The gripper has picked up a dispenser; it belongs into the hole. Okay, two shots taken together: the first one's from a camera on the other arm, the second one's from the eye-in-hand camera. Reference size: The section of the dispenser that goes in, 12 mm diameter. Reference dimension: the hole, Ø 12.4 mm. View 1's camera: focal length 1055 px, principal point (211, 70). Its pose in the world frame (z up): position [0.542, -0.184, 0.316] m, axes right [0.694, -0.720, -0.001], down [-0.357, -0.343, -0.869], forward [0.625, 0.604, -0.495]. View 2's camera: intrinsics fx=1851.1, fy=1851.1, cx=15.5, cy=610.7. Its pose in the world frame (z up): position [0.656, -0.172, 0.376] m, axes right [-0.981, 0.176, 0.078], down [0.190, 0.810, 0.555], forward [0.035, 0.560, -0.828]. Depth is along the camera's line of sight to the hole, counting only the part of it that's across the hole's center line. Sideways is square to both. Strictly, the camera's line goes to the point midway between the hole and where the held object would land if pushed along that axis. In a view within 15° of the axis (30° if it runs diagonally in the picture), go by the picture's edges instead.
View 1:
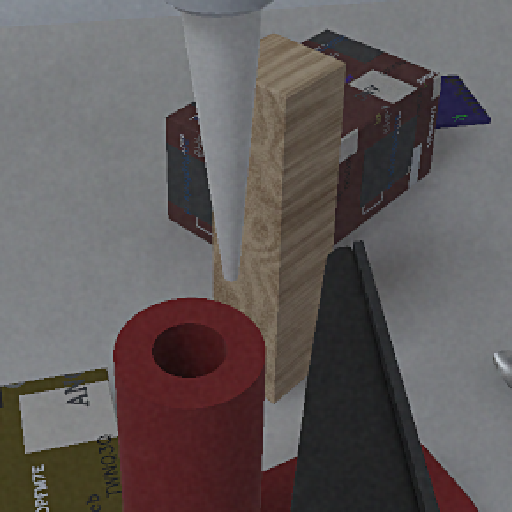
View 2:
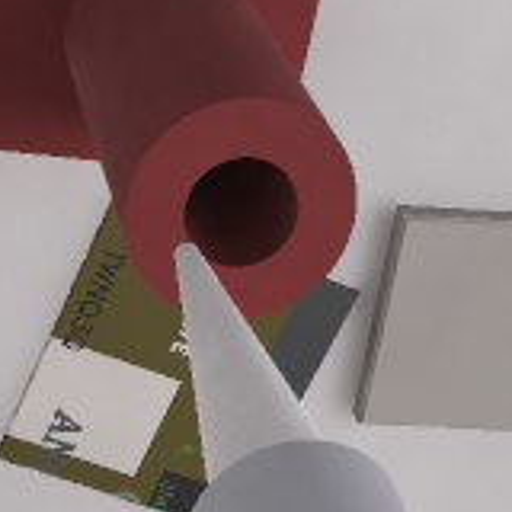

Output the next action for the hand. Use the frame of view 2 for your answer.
Tilt the dispenser's rear end 3 degrees towards the camera, pivoting on its tip. Move the dispenser 6.8 mm right and 4.0 mm away from the camera. Then guide it straight in.
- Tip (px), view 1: (231, 276)
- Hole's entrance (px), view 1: (189, 349)
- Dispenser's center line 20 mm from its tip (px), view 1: (227, 173)
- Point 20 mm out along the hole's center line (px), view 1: (188, 254)
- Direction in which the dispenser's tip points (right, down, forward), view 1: [0.04, 0.88, 0.47]
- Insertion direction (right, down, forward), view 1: [0.00, 0.87, 0.49]
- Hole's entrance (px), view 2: (241, 213)
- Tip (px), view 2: (186, 253)
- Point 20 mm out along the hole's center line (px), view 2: (277, 290)
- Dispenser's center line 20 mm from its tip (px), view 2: (222, 347)
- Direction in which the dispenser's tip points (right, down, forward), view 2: [-0.09, -0.59, 0.80]
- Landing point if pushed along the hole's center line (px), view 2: (168, 208)
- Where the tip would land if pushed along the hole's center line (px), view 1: (230, 332)
